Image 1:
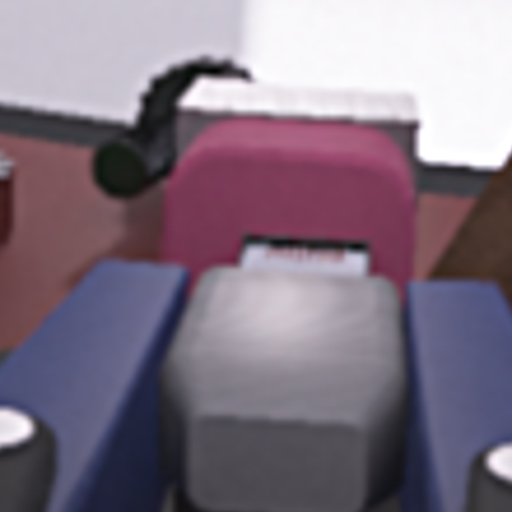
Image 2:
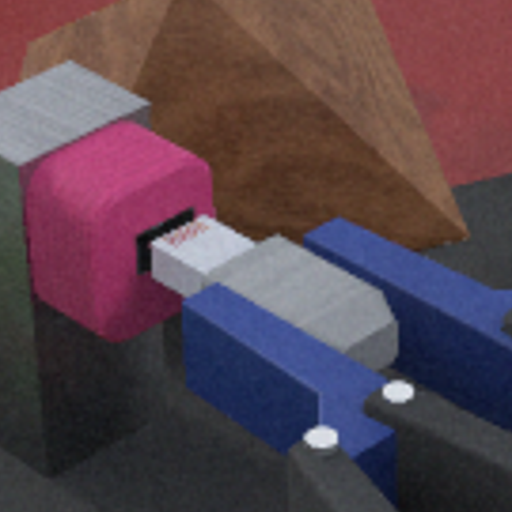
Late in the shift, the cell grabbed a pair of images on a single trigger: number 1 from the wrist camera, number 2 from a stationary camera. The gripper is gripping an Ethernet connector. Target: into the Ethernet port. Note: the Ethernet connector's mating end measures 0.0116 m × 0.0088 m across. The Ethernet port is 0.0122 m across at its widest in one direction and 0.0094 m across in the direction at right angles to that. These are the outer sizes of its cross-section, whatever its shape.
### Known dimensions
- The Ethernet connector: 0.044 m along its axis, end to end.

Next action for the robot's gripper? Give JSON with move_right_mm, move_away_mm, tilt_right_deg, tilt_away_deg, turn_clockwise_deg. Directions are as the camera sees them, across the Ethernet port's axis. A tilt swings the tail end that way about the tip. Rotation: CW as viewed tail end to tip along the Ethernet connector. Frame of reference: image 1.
{"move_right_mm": -0.2, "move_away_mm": 0.2, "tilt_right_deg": 0, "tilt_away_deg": 0, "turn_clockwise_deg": 0}
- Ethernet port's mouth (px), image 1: x=304, y=274
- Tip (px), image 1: x=304, y=280
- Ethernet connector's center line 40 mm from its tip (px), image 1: x=279, y=446
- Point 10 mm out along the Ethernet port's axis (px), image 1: x=299, y=305
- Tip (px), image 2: x=177, y=245
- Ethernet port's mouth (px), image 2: x=166, y=240
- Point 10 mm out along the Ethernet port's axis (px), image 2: x=208, y=264
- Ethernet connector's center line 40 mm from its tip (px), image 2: x=353, y=345
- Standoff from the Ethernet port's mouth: 0.25 cm
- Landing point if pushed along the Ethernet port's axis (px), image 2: x=167, y=239
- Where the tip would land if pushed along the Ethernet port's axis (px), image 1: x=306, y=273
